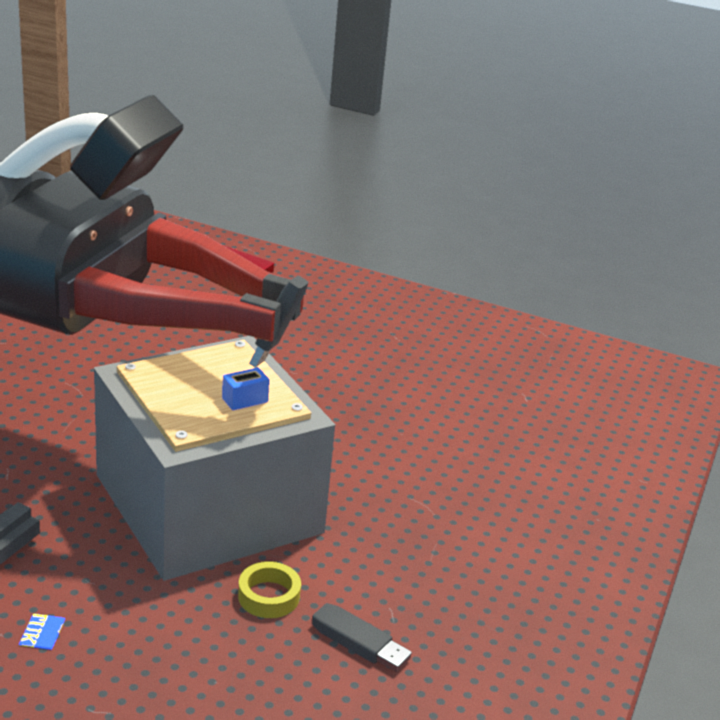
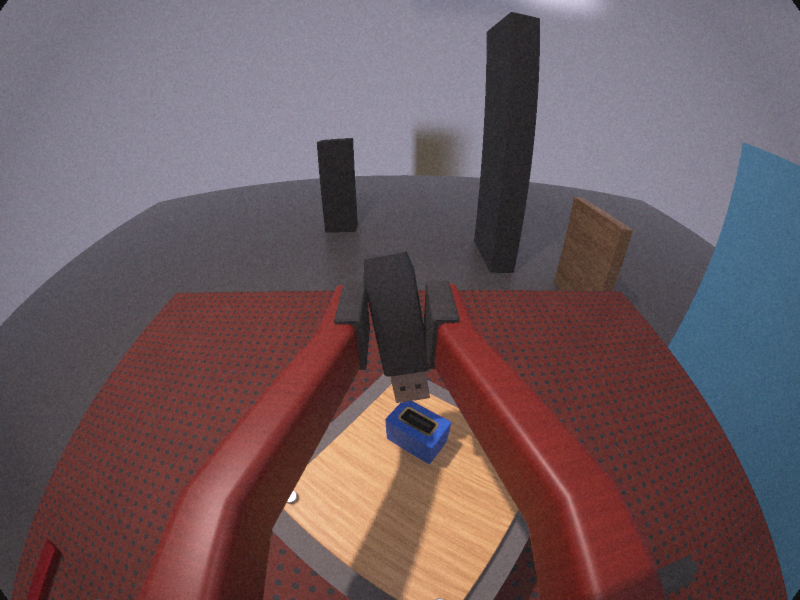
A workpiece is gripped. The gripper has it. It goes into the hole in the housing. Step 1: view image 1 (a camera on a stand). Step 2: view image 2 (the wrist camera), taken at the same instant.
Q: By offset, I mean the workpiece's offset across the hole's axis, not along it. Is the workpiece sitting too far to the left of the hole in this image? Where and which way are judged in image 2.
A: Yes
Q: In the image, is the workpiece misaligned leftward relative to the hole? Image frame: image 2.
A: Yes
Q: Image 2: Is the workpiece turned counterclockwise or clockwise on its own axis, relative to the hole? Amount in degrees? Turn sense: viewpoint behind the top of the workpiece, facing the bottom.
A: Counterclockwise, 37.2°
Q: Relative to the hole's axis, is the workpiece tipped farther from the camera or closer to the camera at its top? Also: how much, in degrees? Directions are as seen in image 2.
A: Farther, 18.3°
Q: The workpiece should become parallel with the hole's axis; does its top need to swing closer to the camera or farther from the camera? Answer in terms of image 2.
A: Closer
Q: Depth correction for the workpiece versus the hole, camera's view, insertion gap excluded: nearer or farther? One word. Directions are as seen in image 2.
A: nearer
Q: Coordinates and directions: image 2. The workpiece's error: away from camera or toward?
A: Away from the camera.
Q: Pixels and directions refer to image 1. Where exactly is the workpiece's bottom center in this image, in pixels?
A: [256, 362]
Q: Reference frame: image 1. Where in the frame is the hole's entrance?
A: [246, 376]
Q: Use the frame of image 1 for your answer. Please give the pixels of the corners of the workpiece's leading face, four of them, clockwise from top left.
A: [248, 363], [257, 356], [265, 361], [255, 368]
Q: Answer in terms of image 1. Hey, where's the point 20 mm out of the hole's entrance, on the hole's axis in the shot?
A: [248, 343]
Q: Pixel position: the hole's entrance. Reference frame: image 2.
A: [418, 421]
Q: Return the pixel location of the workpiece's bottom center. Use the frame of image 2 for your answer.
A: [412, 397]
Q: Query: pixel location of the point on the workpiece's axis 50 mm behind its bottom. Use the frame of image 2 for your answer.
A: [386, 256]
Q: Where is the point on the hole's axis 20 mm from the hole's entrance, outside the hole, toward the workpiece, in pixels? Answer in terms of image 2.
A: [420, 387]
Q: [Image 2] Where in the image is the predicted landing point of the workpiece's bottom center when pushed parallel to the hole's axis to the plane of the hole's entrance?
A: [412, 411]
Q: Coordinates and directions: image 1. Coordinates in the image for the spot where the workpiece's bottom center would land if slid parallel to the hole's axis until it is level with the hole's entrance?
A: [255, 377]
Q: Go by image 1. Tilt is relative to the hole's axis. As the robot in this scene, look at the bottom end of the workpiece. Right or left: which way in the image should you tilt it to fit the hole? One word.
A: right
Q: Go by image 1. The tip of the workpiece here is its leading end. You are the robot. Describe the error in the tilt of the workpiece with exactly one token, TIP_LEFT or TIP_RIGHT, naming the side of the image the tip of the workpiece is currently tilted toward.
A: TIP_LEFT
